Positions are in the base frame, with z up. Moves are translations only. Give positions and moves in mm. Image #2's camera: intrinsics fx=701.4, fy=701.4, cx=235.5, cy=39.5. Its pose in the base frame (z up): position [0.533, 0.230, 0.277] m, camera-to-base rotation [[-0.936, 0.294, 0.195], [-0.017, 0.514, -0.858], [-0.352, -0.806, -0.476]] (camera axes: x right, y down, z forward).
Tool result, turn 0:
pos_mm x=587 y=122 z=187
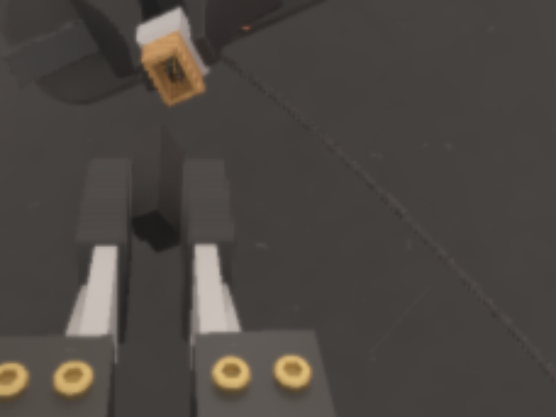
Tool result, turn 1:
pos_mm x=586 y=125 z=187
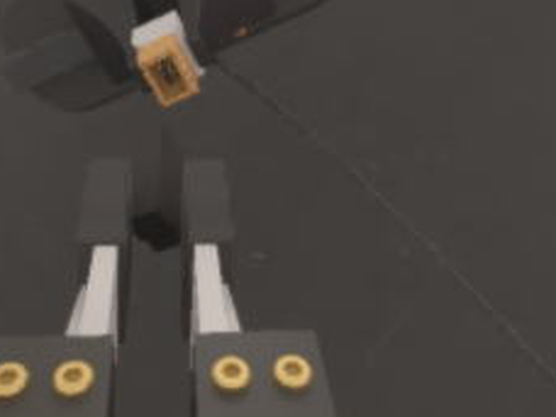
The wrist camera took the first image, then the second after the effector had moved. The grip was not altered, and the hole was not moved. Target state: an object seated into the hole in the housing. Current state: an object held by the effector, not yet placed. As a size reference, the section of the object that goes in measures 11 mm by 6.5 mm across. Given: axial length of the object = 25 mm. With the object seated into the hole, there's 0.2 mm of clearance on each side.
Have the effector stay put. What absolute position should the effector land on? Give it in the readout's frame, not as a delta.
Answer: x=586 y=125 z=187
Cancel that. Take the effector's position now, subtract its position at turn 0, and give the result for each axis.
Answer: x=-1 y=3 z=0
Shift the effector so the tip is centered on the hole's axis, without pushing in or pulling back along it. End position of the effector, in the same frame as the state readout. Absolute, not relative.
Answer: x=584 y=125 z=187
